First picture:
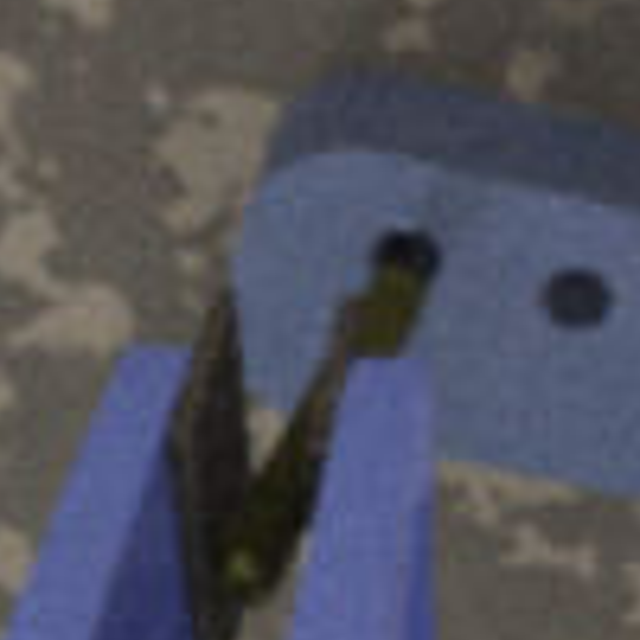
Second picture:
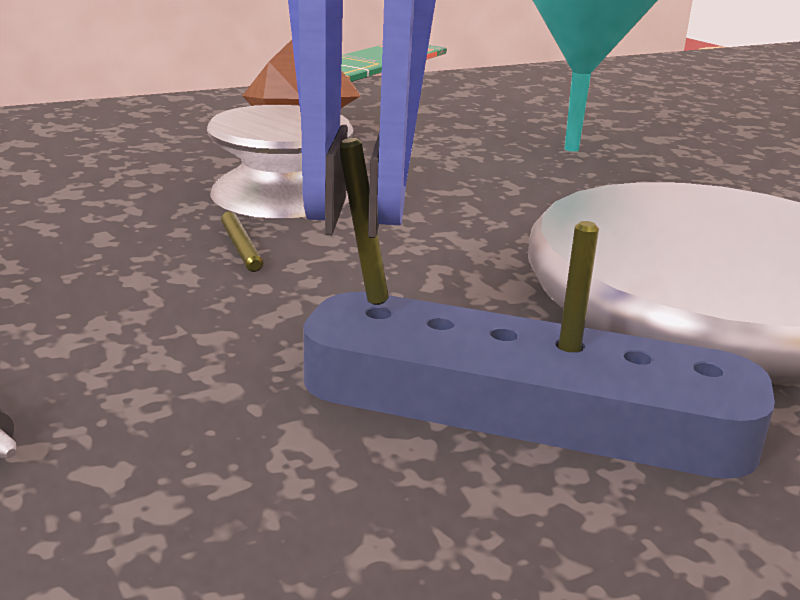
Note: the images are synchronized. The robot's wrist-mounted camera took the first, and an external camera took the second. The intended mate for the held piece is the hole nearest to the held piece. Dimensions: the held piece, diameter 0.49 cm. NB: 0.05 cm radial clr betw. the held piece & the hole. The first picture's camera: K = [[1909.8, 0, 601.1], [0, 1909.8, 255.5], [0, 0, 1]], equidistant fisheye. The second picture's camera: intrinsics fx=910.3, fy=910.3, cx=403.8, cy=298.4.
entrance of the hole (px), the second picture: (378, 312)
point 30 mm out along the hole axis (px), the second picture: (383, 183)
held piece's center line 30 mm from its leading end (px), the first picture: (269, 524)
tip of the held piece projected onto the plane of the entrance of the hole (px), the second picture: (378, 313)
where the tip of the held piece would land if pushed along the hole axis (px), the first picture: (405, 266)
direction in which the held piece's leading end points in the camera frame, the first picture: [0.21, -0.52, 0.83]
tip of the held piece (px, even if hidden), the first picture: (401, 286)
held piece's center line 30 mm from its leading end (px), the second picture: (355, 172)
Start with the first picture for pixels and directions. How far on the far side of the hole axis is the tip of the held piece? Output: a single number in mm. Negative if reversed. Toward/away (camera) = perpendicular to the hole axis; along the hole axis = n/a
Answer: 0
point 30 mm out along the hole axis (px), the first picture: (362, 503)
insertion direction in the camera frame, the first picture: [0.02, -0.54, 0.84]
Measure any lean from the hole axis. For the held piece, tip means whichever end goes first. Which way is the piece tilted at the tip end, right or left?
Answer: Right
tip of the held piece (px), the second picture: (378, 301)
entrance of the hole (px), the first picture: (406, 262)
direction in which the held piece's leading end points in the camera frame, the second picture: [0.15, 0.90, 0.42]
